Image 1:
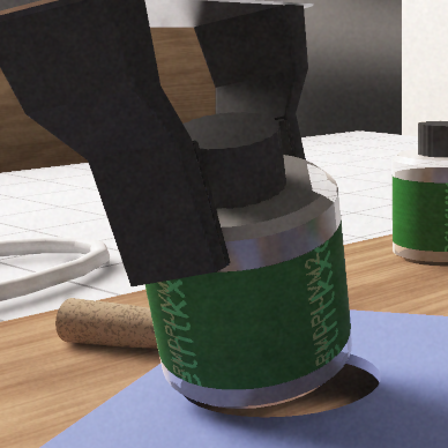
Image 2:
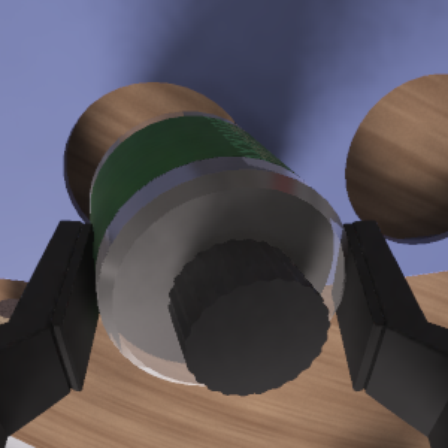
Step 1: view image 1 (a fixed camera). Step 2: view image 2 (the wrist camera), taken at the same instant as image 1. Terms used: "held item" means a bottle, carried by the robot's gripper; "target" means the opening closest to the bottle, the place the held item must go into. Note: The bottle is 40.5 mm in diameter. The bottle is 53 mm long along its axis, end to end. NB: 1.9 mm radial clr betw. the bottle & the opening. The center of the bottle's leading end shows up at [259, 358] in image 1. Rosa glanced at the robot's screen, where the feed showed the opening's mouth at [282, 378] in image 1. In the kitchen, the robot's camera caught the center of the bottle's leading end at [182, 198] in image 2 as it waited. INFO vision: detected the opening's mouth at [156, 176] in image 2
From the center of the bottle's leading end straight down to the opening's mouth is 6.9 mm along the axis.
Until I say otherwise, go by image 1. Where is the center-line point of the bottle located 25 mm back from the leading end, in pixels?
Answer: [245, 257]

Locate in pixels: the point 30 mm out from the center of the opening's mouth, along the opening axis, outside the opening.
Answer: [278, 249]

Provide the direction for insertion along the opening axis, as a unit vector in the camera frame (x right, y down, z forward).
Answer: [-0.02, 0.97, 0.25]

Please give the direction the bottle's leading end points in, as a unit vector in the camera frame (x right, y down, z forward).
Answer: [0.01, 0.87, 0.48]

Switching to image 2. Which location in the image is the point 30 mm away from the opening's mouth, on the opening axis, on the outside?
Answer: [138, 235]

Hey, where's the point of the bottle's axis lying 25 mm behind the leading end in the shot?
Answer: [209, 250]

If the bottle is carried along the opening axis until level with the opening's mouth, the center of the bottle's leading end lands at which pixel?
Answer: [184, 186]

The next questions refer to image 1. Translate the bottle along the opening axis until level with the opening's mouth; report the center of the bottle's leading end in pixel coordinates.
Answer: [261, 387]

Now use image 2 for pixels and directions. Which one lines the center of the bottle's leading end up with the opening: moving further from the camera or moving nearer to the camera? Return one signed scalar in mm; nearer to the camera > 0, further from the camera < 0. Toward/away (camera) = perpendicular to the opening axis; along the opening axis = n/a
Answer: 1.0

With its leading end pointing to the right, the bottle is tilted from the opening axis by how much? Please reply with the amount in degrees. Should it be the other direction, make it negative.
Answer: -13.9

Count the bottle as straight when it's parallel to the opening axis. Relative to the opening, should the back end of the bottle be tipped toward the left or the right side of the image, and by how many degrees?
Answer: Toward the left side, 13.9 degrees

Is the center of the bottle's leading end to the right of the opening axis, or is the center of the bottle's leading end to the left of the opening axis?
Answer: Right

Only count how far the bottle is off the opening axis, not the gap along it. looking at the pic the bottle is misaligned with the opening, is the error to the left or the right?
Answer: to the right

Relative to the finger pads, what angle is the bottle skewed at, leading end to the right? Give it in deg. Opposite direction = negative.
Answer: -14.5

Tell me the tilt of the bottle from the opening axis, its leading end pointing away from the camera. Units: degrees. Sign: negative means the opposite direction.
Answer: 4.2

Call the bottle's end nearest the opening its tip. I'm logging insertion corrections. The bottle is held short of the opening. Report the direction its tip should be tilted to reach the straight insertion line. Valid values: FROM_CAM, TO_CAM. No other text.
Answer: TO_CAM
